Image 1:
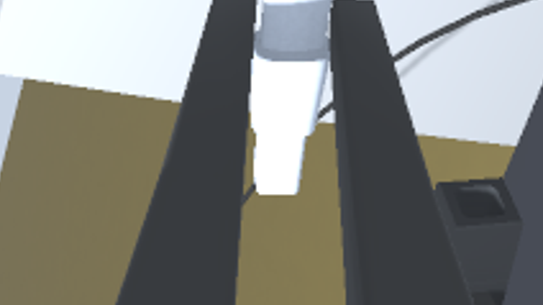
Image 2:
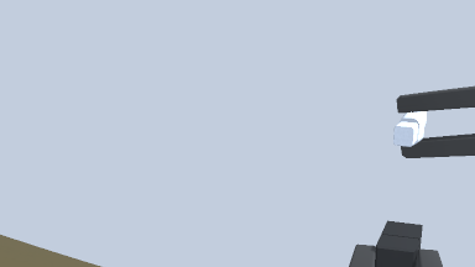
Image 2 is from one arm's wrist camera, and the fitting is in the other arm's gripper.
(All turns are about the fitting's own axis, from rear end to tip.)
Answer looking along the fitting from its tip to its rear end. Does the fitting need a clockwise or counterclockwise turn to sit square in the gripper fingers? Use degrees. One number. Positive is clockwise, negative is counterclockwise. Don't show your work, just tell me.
-10
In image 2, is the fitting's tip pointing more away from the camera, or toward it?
Toward
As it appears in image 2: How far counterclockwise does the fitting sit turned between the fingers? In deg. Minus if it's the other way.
-10
